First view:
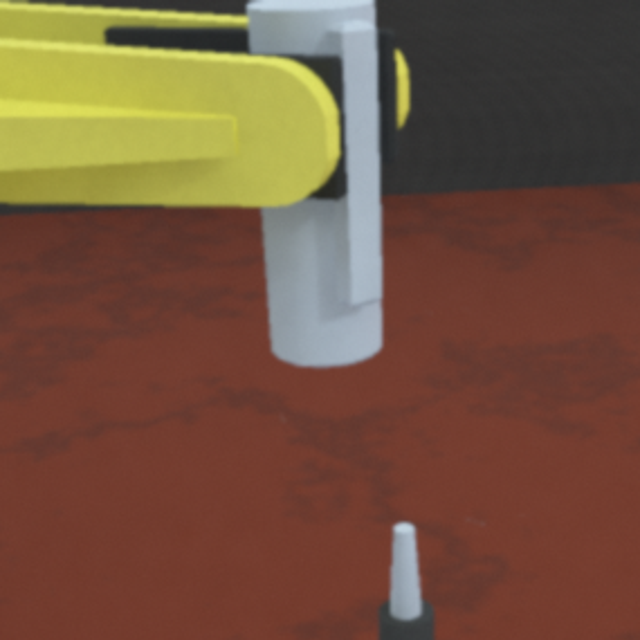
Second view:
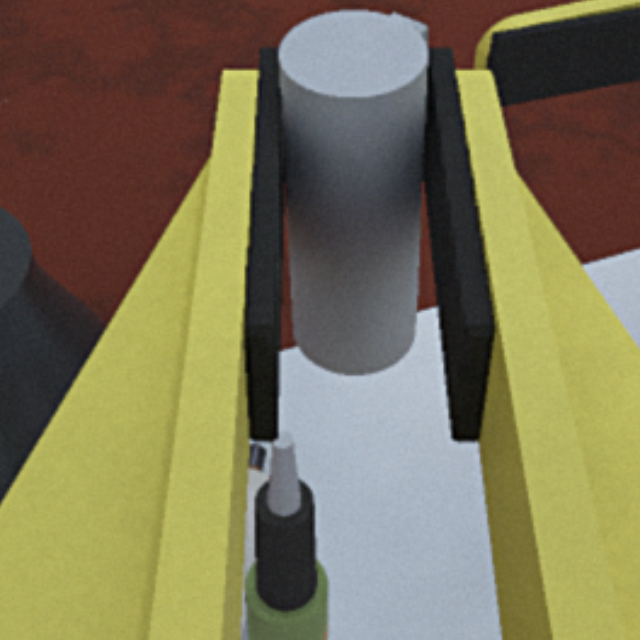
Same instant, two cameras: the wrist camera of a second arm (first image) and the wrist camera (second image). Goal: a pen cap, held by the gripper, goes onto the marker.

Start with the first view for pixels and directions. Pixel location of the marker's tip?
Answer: x=403, y=528
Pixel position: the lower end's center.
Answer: x=326, y=348
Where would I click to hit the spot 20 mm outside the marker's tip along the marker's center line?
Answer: x=399, y=354
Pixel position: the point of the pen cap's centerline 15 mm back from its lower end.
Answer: x=319, y=188
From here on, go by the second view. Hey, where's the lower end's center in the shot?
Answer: x=354, y=329
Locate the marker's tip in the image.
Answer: x=282, y=439
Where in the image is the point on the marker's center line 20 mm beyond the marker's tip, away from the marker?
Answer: x=279, y=306
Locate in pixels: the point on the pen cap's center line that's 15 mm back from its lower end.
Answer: x=353, y=204
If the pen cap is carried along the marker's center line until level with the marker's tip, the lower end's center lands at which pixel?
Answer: x=349, y=482
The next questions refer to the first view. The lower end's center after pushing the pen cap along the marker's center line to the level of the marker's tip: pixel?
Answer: x=338, y=550
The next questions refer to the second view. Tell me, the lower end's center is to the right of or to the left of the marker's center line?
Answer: right
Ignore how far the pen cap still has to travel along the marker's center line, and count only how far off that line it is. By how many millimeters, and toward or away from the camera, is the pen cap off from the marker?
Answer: 5.1 mm toward the camera.
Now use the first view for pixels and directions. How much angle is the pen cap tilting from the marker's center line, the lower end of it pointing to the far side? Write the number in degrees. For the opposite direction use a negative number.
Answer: -1
